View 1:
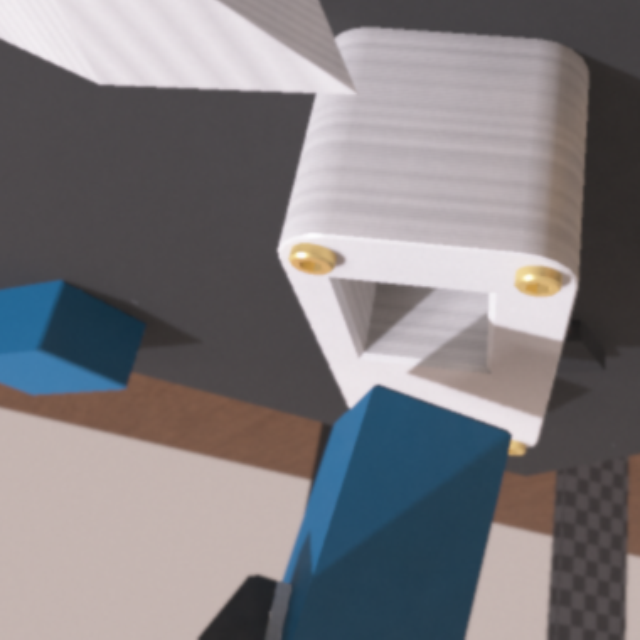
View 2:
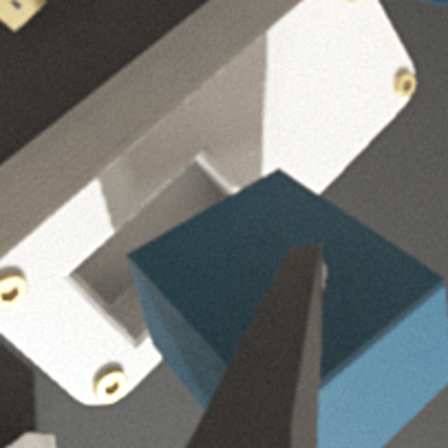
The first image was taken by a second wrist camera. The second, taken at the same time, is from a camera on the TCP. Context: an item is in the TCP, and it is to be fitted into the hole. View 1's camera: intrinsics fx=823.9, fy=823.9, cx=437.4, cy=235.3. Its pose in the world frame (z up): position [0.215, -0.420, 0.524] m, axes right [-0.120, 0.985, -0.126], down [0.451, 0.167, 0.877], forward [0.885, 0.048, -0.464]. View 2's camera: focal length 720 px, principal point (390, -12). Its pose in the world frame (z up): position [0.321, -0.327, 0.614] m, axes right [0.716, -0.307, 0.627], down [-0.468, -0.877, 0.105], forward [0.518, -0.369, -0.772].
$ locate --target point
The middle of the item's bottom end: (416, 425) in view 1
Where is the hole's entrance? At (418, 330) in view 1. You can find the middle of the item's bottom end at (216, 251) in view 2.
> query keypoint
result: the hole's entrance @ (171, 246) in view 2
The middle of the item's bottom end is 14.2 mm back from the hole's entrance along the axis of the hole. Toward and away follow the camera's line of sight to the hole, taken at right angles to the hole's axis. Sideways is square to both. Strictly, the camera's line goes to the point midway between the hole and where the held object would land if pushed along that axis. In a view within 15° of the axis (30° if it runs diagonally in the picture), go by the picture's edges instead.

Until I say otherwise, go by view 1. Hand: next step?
Tilt the item's rear end 8.0° right, pivoting on its leading end. Twist it 19.4° counterclockwise, as seen from its rear end. Move the item 1.7 mm left and 4.6 mm to the near side. Then slide it straight in.

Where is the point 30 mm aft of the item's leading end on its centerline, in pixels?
(358, 625)

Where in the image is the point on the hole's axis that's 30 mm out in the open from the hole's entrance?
(390, 522)

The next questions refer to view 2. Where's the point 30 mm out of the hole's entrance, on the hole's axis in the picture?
(239, 311)

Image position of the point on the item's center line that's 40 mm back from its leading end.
(349, 371)

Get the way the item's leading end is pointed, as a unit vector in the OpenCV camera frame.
[-0.68, -0.21, 0.70]

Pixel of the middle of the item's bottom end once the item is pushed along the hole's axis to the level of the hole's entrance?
(186, 224)

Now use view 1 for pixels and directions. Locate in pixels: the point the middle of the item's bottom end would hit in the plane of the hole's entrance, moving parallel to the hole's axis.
(427, 341)
